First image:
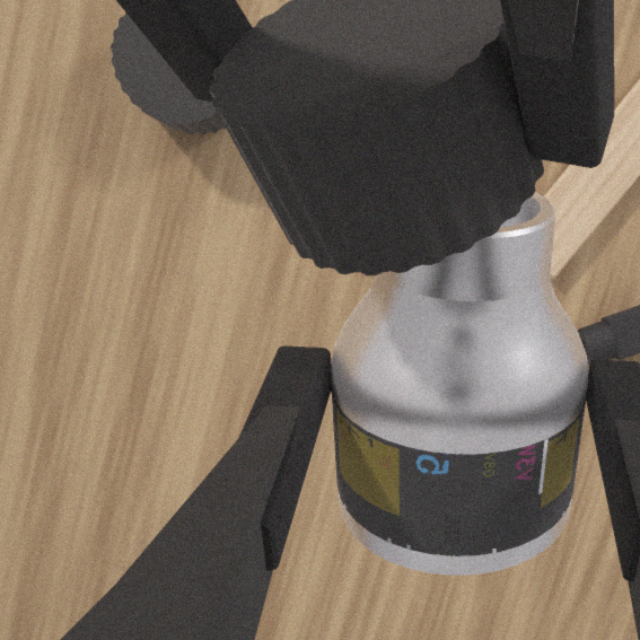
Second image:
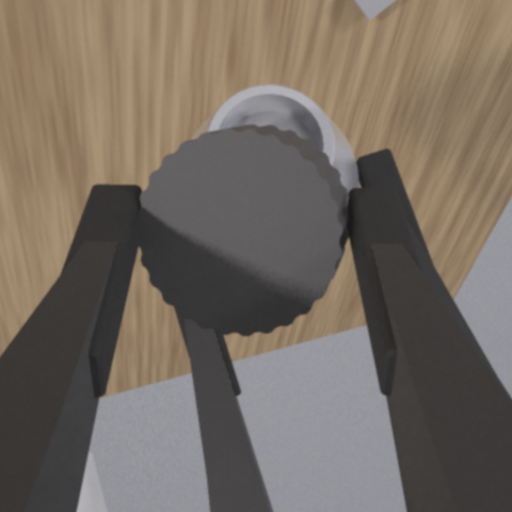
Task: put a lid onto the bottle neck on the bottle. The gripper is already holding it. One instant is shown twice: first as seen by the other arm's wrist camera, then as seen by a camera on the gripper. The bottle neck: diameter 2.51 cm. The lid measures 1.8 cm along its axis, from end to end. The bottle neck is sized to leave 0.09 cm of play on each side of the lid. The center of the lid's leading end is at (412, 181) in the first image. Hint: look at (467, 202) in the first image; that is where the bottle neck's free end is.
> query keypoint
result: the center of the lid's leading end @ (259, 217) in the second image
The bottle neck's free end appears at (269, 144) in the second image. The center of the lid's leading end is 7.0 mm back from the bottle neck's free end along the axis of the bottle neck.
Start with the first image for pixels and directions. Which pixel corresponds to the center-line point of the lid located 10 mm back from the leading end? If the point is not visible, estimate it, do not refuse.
(384, 106)

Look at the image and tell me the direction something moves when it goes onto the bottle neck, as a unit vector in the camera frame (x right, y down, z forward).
[-0.06, 0.84, 0.54]

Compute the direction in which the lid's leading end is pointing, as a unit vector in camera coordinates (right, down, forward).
[0.23, 0.61, 0.76]

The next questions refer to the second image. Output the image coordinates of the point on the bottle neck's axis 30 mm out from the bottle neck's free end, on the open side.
(270, 79)

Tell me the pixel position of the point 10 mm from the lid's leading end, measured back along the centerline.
(247, 226)

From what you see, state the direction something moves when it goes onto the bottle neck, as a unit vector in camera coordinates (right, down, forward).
[-0.04, 0.21, 0.98]

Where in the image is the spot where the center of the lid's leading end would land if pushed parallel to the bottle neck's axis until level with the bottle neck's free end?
(259, 225)

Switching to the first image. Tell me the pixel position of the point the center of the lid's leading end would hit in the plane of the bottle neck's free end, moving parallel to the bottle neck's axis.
(411, 237)

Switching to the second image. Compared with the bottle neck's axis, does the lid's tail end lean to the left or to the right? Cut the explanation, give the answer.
Left

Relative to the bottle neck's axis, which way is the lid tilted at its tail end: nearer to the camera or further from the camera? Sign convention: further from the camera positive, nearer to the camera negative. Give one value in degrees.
-23

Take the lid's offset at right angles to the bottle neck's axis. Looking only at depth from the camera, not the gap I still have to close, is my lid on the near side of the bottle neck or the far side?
It's on the near side.

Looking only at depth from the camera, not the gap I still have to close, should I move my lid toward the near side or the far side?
Toward the far side.

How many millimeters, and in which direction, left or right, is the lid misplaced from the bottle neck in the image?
2 mm, left

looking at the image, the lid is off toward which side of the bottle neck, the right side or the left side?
the left side

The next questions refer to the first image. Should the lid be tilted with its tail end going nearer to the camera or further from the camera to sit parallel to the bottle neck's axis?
Further

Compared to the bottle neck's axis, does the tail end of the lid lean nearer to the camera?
Yes
